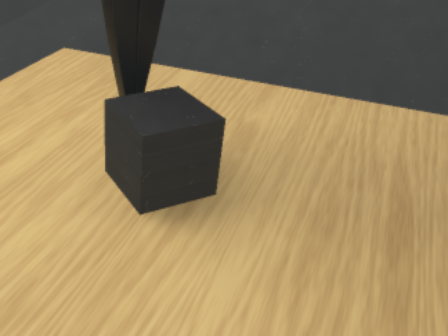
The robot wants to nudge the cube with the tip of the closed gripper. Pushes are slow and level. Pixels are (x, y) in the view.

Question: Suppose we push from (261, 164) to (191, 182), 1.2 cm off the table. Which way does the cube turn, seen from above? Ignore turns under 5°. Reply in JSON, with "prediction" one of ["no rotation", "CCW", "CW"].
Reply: {"prediction": "CW"}
